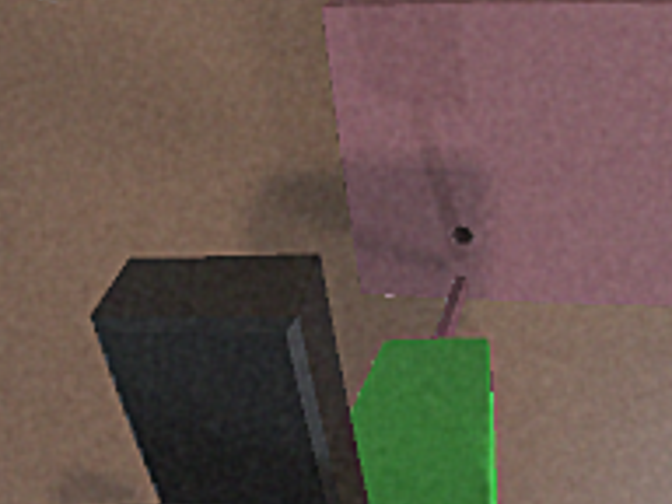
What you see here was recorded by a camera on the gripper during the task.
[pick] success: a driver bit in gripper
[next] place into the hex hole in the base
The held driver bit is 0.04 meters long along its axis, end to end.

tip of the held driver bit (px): [462, 281]
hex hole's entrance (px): [461, 235]
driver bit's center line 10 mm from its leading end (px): [451, 313]
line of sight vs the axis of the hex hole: 32°
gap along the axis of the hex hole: 2.8 mm
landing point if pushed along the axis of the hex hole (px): [465, 273]
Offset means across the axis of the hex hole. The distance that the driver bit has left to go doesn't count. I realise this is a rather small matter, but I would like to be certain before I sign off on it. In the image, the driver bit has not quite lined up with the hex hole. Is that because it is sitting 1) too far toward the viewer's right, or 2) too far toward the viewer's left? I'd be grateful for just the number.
1
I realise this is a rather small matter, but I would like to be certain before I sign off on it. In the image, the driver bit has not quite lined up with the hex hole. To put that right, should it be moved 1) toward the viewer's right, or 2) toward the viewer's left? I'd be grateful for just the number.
2
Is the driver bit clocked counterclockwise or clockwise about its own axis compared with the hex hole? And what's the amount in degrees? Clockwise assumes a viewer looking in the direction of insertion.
Hard to tell from this view: probably between 44° clockwise and 8° counterclockwise. A closer look or another angle would help.
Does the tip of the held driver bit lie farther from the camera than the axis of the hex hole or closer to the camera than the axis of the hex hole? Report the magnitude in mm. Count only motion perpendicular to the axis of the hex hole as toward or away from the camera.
7.3 mm farther
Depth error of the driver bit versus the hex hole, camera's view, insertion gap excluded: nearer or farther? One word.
farther
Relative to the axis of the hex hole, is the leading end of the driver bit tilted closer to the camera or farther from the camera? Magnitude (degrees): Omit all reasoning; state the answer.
0°
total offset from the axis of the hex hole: 7.9 mm
